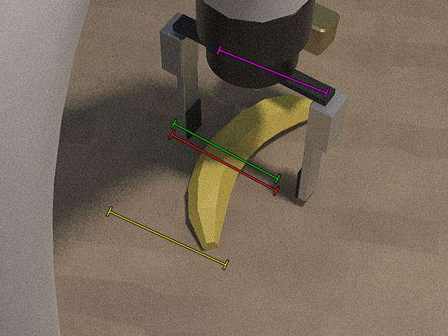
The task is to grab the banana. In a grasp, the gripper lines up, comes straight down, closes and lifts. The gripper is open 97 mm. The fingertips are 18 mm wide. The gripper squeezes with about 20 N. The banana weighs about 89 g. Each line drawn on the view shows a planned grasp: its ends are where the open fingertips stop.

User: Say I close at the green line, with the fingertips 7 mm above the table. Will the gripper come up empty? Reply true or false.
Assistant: false
